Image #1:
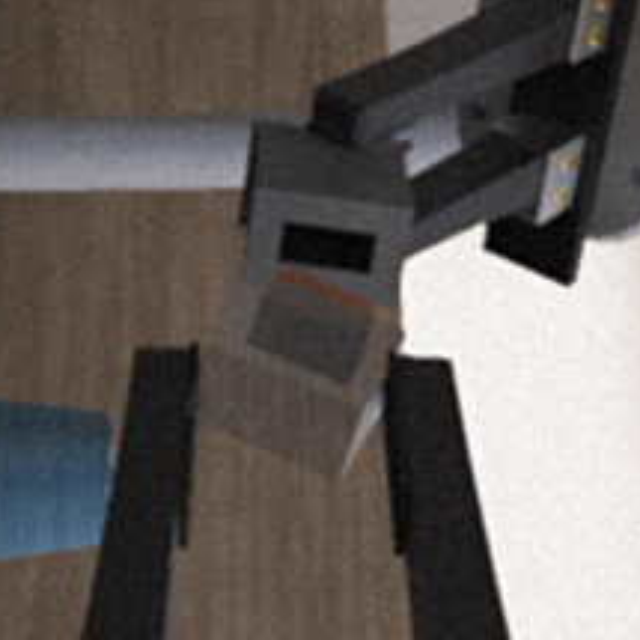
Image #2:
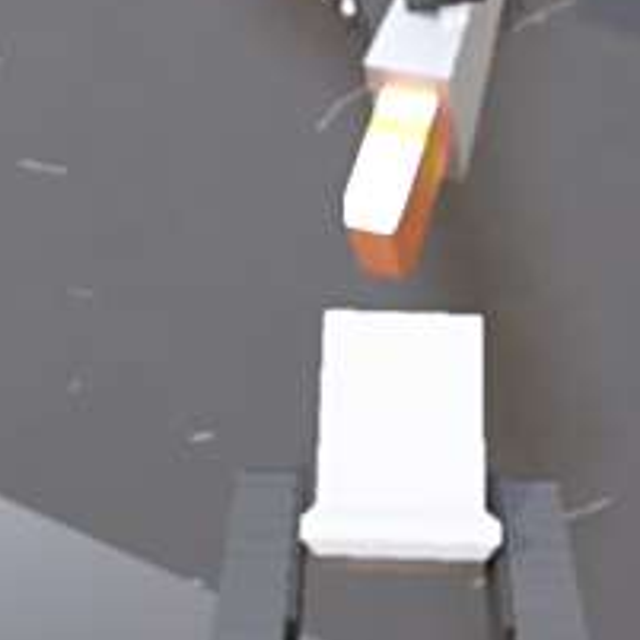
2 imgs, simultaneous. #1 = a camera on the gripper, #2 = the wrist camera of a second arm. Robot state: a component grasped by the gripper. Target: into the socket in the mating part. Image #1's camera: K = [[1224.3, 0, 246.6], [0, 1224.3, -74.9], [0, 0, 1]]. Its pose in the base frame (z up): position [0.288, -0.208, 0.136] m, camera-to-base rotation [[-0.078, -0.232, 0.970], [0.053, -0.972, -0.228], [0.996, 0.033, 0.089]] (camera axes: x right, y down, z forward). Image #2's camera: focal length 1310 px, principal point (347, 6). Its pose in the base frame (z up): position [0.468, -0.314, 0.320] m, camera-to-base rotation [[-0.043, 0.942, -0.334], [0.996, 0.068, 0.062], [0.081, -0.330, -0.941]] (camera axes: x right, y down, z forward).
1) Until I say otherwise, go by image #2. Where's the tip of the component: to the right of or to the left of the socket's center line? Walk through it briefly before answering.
Tip at (375, 251), socket at (398, 338)
Gap along the axis ≈ 10.2 mm
Pushed straight in, it lands at (372, 338)
Its miss has a component of 25.7 px to the left
Scale that way ≈ 8.71 px/mm
Offset = 25.7 / 8.71 = 3.0 mm
Answer: Left
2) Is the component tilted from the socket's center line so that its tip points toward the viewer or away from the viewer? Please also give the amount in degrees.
Toward, 11°
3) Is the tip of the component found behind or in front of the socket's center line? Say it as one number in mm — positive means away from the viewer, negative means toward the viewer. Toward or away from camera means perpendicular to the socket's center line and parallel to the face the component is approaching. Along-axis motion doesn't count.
0.0
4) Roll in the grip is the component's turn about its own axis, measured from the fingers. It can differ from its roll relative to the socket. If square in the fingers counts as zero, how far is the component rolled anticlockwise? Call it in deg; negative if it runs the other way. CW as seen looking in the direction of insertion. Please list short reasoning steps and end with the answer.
Across its tip, its midline runs from (353, 246) to (396, 255)
Square in the fingers, that would run from (353, 243) to (396, 259)
So it's rolled about 18° clockwise
Answer: -18
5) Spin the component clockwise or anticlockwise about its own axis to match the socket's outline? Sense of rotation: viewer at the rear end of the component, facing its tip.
Anticlockwise
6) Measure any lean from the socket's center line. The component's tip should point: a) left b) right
b
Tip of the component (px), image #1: (325, 301)
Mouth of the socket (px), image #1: (327, 247)
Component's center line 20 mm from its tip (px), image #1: (307, 338)
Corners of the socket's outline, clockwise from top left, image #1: (283, 220), (377, 234), (370, 275), (276, 261)
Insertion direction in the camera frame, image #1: [0.04, -0.23, 0.97]
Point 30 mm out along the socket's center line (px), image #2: (402, 97)
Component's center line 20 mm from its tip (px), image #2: (419, 114)
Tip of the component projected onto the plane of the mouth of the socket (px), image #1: (323, 265)
